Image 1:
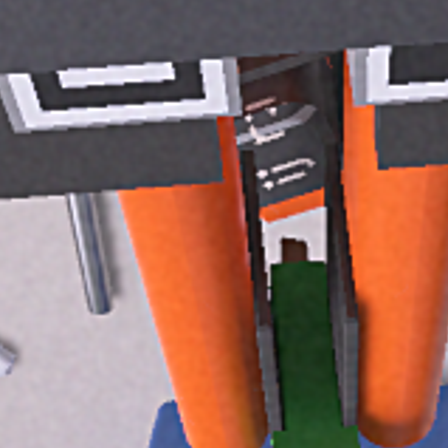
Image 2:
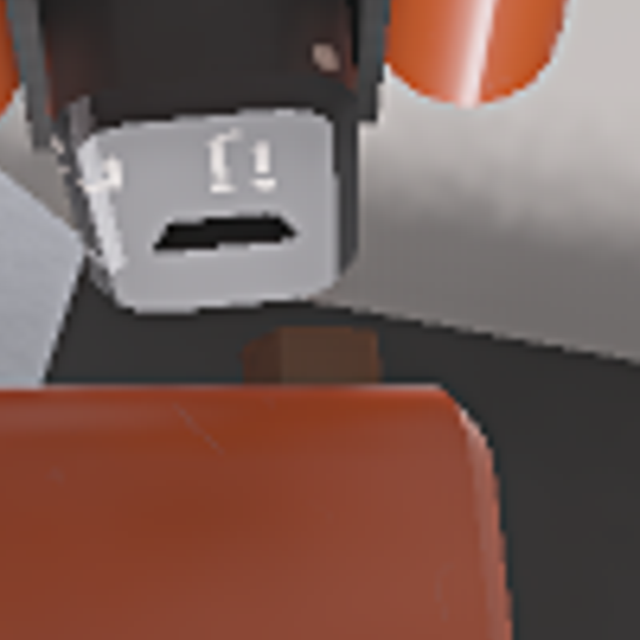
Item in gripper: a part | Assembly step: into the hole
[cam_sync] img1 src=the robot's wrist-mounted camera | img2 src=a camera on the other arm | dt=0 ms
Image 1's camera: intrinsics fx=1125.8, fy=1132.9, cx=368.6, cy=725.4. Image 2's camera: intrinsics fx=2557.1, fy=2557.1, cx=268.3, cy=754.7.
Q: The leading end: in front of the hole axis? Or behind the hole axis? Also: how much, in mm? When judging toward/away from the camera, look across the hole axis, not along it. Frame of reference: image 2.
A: In front, 7.9 mm

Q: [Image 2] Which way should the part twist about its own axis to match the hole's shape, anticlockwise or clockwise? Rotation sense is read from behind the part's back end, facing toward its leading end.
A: Anticlockwise

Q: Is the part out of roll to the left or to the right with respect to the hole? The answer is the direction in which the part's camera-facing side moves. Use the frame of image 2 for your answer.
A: Right

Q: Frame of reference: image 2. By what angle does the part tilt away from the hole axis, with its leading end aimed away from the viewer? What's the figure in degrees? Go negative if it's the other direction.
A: -1
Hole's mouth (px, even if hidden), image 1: (218, 187)
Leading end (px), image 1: (293, 254)
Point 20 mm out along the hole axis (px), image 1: (233, 321)
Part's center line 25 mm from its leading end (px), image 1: (311, 426)
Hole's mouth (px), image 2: (224, 232)
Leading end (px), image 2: (316, 338)
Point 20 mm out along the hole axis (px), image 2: (255, 570)
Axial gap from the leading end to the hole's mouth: 9.7 mm
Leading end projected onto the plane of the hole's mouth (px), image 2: (299, 167)
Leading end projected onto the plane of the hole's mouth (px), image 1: (285, 190)

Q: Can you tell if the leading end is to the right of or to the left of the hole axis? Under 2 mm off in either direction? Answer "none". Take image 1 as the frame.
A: Right
